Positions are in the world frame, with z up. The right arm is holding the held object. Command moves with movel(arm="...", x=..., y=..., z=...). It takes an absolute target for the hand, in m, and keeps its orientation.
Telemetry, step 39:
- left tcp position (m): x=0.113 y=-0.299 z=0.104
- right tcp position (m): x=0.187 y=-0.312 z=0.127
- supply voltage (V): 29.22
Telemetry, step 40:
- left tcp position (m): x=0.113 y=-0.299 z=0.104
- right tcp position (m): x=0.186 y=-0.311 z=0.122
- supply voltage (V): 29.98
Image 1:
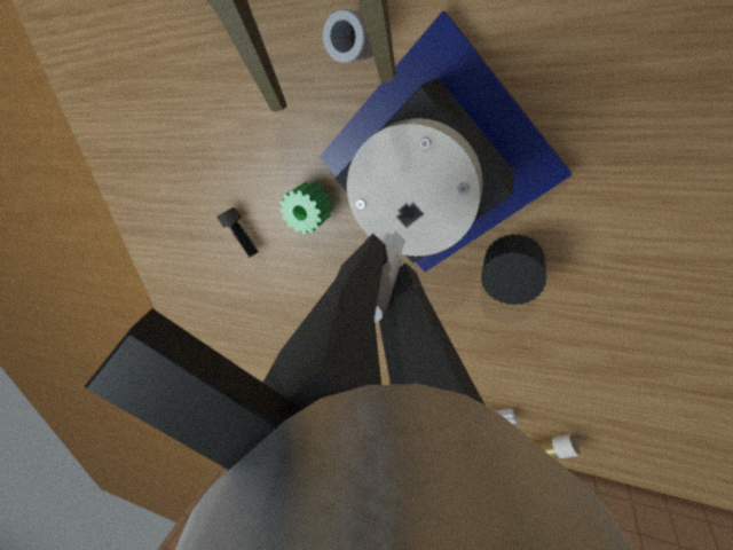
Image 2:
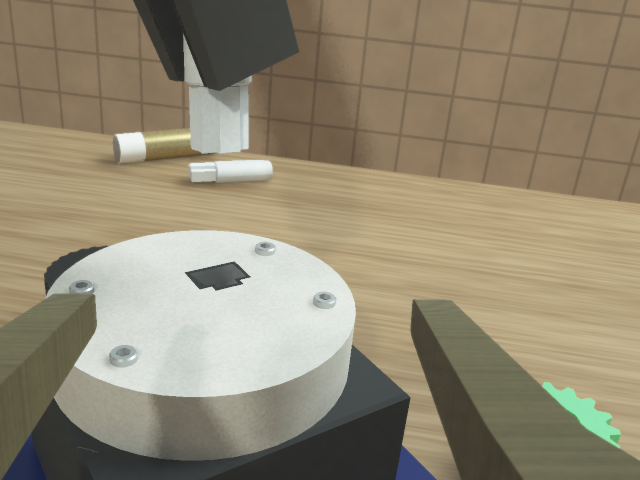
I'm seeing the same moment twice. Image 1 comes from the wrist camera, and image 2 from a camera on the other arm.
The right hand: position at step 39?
x=0.187 y=-0.312 z=0.127

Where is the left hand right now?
x=0.113 y=-0.299 z=0.104

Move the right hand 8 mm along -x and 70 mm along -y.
movel(arm="right", x=0.178, y=-0.381, z=0.122)

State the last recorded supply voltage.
29.98 V

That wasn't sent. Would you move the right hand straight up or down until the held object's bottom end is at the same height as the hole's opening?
movel(arm="right", x=0.186, y=-0.311, z=0.088)
